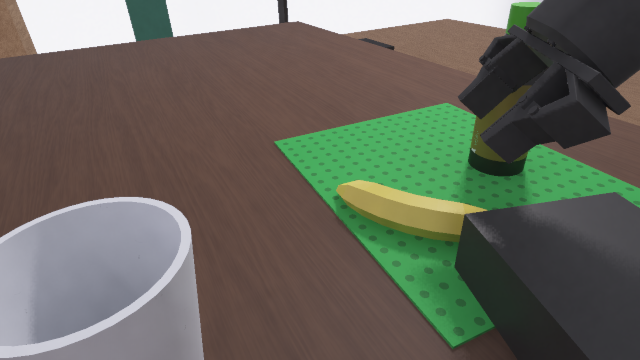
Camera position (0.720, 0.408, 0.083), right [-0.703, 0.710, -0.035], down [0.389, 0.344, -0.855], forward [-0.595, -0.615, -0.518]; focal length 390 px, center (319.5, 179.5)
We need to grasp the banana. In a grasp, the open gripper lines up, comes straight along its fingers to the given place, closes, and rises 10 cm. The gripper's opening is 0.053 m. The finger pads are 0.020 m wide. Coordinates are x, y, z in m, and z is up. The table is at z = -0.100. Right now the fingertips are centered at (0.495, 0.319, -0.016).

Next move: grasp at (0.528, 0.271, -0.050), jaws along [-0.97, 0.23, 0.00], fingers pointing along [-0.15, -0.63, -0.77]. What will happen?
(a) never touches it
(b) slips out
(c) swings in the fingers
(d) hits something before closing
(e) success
a
